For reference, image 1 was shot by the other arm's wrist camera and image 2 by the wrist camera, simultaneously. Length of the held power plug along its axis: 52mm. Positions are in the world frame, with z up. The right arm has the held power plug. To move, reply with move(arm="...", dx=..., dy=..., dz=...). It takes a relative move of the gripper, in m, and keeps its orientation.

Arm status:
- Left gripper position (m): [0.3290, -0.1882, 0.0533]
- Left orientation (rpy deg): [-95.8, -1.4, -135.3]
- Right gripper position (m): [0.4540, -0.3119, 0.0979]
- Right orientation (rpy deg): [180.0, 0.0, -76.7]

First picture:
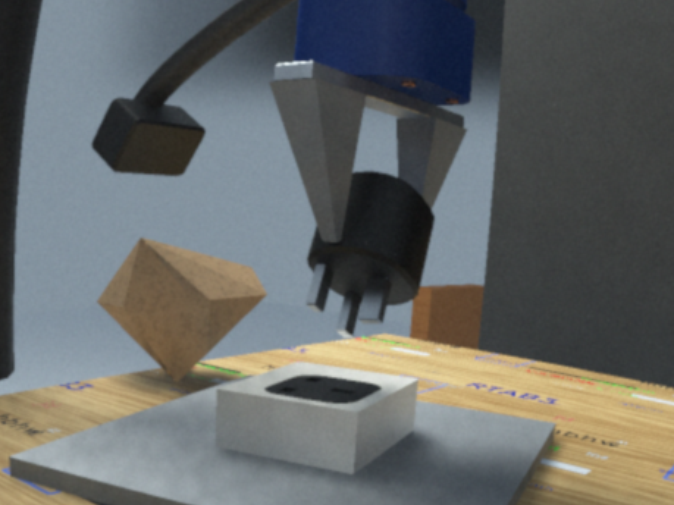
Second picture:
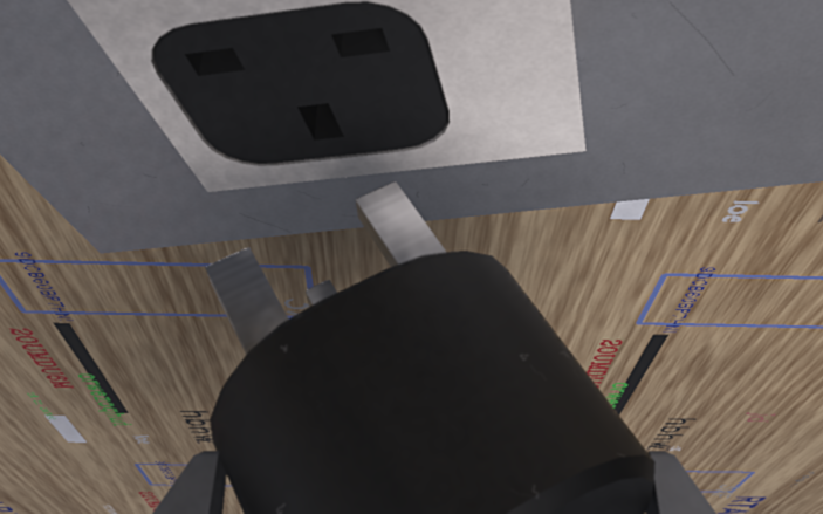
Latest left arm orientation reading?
[-95.8, -1.4, -135.3]

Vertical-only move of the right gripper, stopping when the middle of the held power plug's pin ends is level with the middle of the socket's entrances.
move(arm="right", dx=0.0000, dy=0.0000, dz=-0.0256)

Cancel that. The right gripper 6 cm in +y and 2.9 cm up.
move(arm="right", dx=0.0000, dy=0.0600, dz=0.0290)
